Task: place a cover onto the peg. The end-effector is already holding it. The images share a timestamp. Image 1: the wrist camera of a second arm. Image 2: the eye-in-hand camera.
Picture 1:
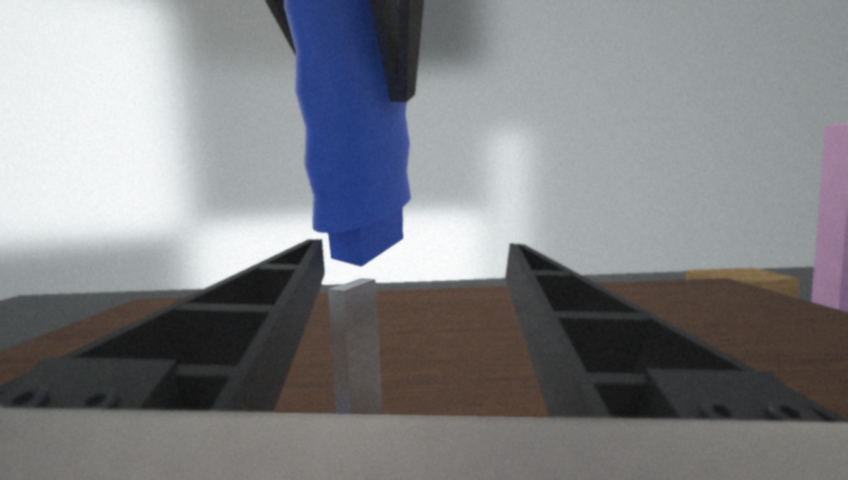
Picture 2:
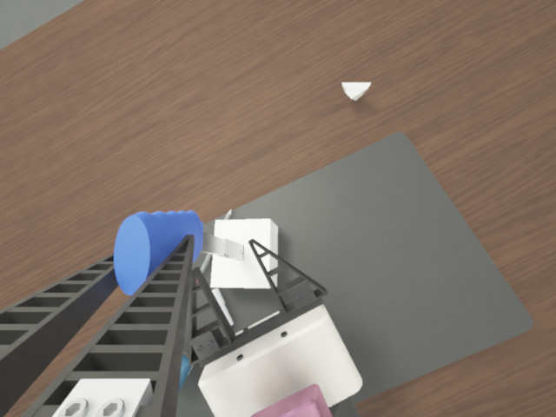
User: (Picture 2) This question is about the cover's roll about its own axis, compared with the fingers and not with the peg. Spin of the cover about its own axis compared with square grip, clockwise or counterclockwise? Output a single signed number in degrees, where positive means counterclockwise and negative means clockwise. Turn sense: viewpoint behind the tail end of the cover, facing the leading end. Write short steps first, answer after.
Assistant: Across its leading end, its midline runs from [195, 249] to [196, 221]
Square in the fingers, that would run from [195, 249] to [195, 221]
So it's rolled about 2° clockwise
So: -2
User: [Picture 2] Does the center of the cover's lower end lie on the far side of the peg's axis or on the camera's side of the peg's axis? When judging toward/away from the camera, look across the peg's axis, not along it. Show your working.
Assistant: Picture 2: leading end at [195, 235], peg at [196, 240]
Picture 1: leading end at [368, 248], peg at [353, 283]
Let g be the gap along the axis, d the offset away from picture 2's camera, and s the offset downward in picture 2
s ≈ -3.5 mm
In picture 2 it looks 1.6 mm out along the axis: 0.48 g + 0.88 d + 0.01 s = 1.6
In picture 1 it looks 9.9 mm out along the axis: 0.98 g + 0.17 d - 0.13 s = 9.9
Solving: g = 10.3 mm, d = -3.8 mm
So: Camera's side
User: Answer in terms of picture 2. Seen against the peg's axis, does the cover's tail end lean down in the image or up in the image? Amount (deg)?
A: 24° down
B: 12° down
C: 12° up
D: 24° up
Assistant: B
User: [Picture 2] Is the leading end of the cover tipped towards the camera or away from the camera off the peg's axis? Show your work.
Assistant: Leading end at [195, 235]
50 mm back along its center line: [167, 244]
If it were straight, that would be at [156, 223]
The difference has a component of 15.7 px towards the camera
At about 1.46 px/mm, that's 15.7 / 1.46 = 10.8 mm
Its tail end leans asin(10.8 / 50) = 12° that way, so its leading end points away from the camera
So: Away
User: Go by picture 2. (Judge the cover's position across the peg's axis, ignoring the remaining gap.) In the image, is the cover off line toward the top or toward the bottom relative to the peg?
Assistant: Toward the top
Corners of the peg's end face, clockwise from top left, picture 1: [328, 288], [361, 277], [375, 278], [344, 290]
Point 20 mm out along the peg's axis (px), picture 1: [349, 216]
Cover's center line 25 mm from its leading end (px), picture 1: [363, 165]
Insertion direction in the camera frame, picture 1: [0.03, 0.99, 0.11]
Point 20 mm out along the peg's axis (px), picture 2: [183, 236]
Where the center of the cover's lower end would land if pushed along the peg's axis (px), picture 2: [201, 237]
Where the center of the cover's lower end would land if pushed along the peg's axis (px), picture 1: [370, 282]
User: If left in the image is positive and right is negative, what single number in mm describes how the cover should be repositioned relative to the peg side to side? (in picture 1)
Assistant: +5.1 mm
